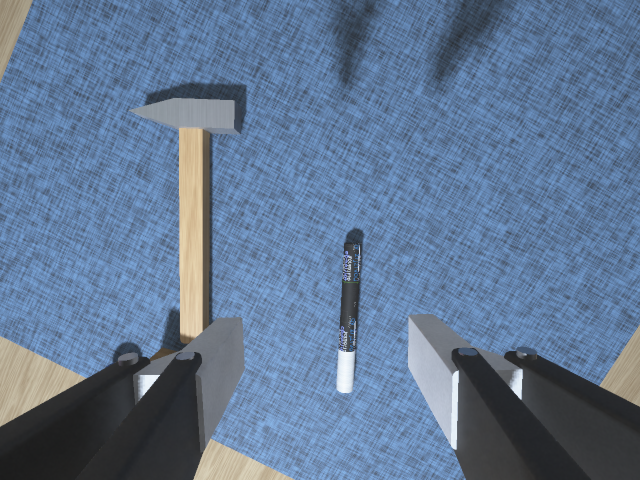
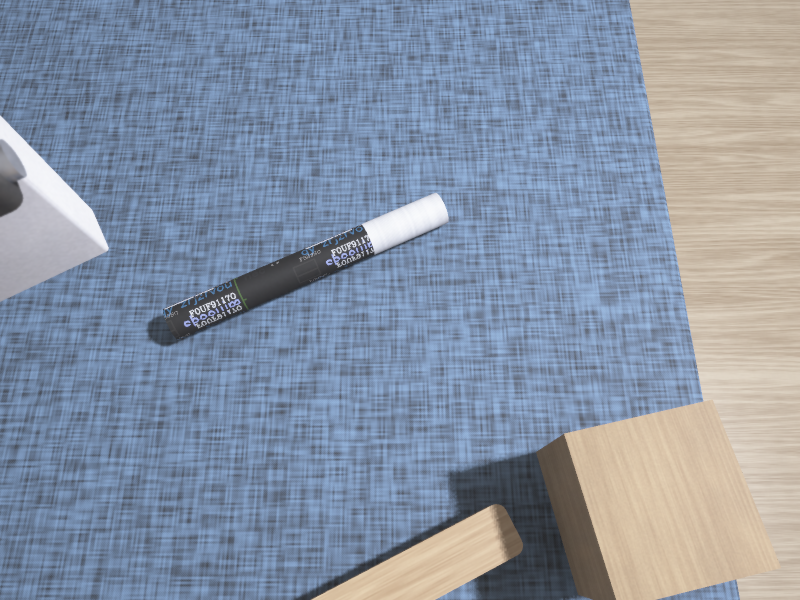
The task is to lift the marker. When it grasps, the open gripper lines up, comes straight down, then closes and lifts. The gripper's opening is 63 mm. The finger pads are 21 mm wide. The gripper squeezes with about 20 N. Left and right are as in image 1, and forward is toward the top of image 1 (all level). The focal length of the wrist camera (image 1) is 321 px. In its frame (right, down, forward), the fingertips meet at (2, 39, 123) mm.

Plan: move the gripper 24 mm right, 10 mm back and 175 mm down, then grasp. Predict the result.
It's held firmly, and lifts cleanly.

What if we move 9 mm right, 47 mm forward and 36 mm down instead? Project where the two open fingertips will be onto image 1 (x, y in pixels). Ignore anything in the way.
(279, 217) and (411, 214)

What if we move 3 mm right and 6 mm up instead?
(248, 351) and (421, 348)

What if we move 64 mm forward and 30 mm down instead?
(256, 181) and (395, 178)

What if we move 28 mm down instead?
(258, 318) and (392, 316)

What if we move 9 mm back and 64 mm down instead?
(271, 311) and (378, 309)

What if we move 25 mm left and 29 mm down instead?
(205, 317) and (338, 315)

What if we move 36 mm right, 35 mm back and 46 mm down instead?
(333, 370) and (451, 369)
